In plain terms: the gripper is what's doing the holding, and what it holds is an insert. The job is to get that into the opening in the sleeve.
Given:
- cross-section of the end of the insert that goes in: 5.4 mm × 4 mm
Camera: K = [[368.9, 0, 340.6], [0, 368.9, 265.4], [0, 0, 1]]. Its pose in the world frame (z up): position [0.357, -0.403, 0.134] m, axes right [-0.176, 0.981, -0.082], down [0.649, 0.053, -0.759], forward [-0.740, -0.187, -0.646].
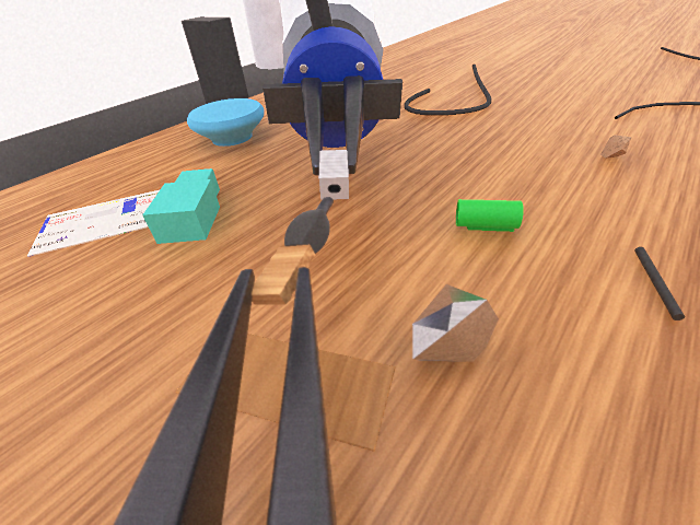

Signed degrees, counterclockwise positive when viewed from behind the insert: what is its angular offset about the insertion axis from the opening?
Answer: +21

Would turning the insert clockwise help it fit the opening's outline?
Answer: Yes.

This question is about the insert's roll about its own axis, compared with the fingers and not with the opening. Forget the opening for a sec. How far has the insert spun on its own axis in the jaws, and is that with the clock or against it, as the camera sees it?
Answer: 21 degrees against the clock

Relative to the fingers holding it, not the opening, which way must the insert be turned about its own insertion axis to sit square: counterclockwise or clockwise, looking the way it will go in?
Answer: Clockwise

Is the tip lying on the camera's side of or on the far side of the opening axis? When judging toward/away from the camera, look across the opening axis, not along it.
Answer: Far side

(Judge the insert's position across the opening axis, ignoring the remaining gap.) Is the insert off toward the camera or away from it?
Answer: away

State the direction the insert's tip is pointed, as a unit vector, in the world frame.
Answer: [-0.98, 0.17, 0.07]

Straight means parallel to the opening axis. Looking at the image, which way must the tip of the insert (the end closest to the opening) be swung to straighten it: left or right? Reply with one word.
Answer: left

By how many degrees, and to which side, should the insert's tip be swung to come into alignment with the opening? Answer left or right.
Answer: 20 degrees, left

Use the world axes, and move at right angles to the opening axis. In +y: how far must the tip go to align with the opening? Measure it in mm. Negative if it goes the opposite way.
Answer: 3

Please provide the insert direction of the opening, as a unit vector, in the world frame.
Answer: [-0.98, -0.19, 0.10]

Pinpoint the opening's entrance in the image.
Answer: (334, 188)

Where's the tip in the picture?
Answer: (328, 200)

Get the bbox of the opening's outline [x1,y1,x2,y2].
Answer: [327, 184, 340, 193]

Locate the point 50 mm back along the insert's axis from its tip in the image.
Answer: (277, 281)

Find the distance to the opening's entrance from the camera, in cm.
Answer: 16.9 cm

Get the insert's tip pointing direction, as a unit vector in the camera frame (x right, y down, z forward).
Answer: [0.33, -0.68, 0.65]

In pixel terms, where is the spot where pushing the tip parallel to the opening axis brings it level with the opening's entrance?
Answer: (328, 191)

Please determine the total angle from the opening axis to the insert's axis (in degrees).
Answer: 20°
